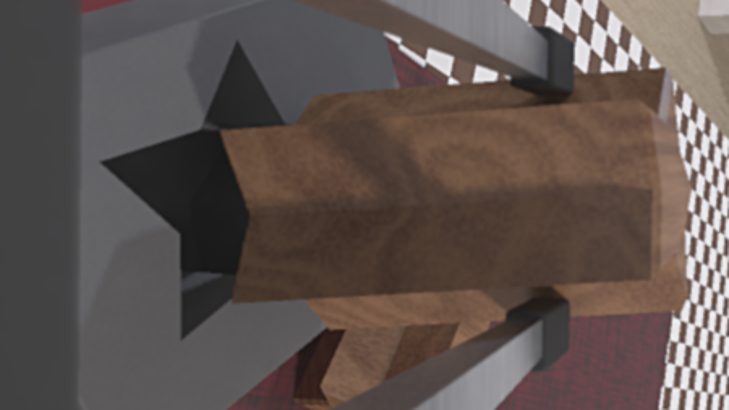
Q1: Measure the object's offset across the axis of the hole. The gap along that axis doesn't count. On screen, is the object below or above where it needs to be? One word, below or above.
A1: below

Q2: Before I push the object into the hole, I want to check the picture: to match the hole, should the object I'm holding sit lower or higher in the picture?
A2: higher

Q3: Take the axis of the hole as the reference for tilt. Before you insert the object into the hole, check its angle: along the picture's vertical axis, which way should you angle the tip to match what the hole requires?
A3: Up

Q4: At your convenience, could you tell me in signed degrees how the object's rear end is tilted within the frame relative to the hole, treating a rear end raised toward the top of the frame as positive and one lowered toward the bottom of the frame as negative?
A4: +6°

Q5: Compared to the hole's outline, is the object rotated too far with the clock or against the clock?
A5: with

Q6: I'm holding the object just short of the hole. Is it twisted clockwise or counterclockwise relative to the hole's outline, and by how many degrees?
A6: Clockwise, 25 degrees.

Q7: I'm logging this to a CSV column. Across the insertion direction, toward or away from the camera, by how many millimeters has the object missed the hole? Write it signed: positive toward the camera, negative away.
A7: -3.8

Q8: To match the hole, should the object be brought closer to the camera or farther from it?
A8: Closer

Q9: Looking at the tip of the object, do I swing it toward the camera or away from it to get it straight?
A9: Away

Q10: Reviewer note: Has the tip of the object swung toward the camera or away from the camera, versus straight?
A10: The tip has swung 11° toward the camera.

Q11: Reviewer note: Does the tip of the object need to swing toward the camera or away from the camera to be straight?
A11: The tip needs to swing 11° away from the camera.
